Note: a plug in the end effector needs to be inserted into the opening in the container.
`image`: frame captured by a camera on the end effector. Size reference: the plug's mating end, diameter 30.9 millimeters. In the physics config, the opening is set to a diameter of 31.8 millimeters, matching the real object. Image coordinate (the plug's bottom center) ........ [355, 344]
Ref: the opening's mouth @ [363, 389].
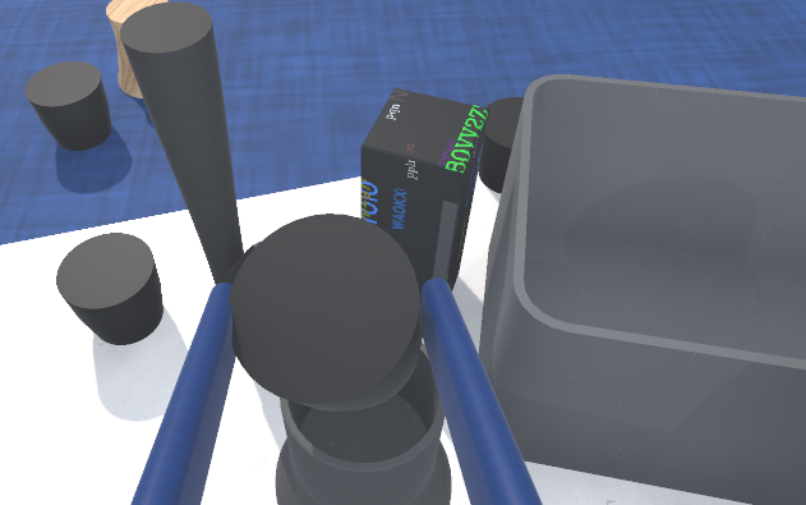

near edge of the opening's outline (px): [363, 463]
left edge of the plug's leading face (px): [294, 347]
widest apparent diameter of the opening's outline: 152 px
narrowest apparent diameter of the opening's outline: 137 px
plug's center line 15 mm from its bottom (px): [338, 325]
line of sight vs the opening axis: 28°
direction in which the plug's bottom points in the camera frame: [0.24, 0.35, 0.90]
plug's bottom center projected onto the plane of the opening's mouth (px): [356, 366]
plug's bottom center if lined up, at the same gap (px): [363, 367]

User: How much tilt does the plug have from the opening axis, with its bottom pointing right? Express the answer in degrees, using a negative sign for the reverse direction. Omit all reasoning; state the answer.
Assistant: 12

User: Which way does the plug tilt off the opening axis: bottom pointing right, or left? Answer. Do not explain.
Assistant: right

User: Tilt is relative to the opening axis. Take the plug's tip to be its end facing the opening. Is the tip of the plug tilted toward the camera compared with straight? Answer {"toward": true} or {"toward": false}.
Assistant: {"toward": false}

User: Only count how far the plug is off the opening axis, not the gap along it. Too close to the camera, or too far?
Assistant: Too far.

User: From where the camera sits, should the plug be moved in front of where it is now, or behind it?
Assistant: in front
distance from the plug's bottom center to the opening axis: 5.6 mm
